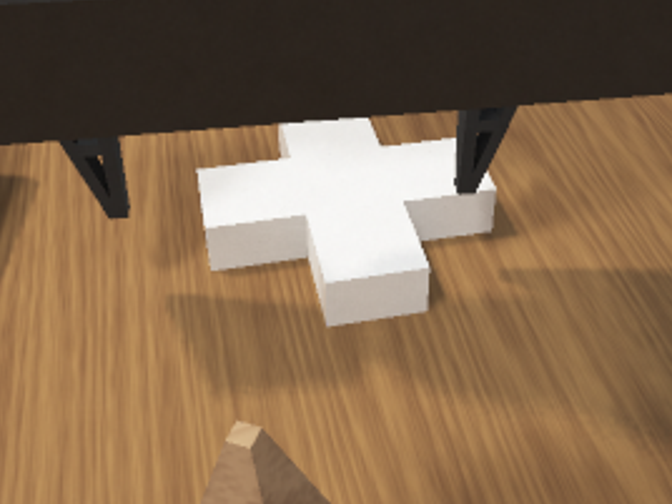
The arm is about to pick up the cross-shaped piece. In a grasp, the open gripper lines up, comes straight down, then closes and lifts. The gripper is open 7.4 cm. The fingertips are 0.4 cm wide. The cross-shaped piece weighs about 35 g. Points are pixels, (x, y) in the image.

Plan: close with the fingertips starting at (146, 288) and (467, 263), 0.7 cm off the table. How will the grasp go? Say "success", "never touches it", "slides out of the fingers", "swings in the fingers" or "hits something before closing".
success
